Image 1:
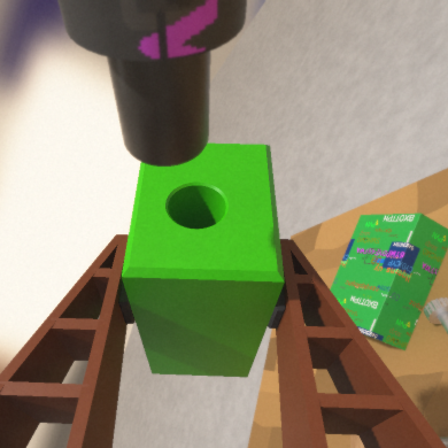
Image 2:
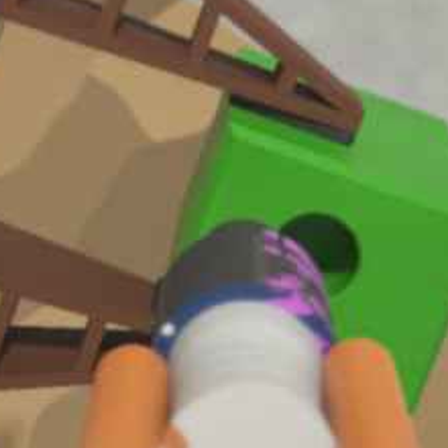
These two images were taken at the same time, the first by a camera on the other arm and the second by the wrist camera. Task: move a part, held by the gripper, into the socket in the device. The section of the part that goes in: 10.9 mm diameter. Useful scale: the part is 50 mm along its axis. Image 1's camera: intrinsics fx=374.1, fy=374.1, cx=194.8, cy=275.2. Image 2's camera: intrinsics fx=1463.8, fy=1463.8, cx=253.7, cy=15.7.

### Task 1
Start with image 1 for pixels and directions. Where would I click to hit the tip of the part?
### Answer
[166, 139]
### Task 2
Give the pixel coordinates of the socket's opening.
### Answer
[196, 204]
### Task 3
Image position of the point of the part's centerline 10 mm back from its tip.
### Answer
[159, 58]
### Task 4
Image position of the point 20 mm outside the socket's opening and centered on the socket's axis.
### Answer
[197, 112]
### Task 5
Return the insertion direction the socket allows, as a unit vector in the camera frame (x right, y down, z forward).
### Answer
[0.00, 0.53, 0.85]
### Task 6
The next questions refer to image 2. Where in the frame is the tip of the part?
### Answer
[242, 264]
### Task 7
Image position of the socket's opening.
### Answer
[314, 258]
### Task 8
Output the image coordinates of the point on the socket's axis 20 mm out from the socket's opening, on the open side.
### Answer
[318, 315]
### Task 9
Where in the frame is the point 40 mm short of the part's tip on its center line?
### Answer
[246, 418]
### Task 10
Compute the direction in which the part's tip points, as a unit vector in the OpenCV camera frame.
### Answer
[-0.02, -0.16, 0.99]
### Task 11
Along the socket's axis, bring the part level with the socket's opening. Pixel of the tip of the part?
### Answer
[246, 205]
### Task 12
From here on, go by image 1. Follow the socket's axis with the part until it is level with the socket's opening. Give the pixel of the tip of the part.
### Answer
[174, 247]
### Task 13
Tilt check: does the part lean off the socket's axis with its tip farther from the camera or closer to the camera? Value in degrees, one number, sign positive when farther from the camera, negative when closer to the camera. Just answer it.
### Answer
-2
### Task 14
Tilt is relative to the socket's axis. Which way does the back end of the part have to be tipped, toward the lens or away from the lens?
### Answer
Toward the lens
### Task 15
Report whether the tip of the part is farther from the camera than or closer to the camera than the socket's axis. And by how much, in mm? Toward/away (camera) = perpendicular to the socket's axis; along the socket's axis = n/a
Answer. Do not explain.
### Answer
Closer, 10.2 mm
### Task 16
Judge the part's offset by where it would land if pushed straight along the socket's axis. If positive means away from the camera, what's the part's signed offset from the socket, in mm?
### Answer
-10.2 mm
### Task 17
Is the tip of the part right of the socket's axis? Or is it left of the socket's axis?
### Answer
Left
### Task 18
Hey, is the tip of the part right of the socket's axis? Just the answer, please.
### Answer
No
